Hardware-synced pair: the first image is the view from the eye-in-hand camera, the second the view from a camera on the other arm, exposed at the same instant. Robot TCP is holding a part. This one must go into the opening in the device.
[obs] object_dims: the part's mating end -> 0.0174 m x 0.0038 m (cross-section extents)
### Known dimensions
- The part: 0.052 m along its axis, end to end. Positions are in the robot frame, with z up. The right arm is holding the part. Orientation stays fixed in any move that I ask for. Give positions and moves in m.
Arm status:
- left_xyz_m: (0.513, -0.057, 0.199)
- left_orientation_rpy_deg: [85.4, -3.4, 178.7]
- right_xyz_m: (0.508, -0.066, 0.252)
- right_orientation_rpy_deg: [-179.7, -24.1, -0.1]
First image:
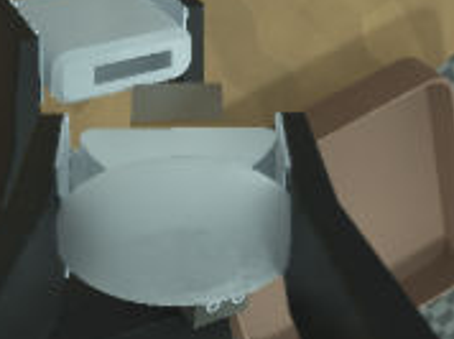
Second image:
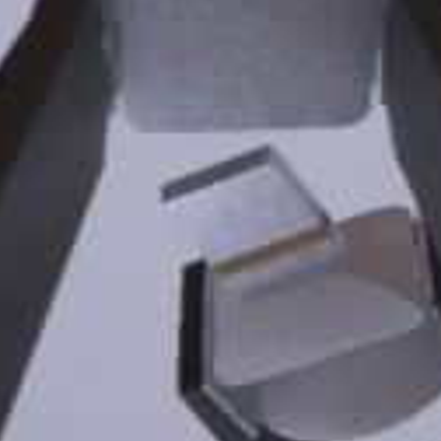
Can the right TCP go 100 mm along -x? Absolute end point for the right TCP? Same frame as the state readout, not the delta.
(0.408, -0.066, 0.252)
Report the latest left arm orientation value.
[85.4, -3.4, 178.7]
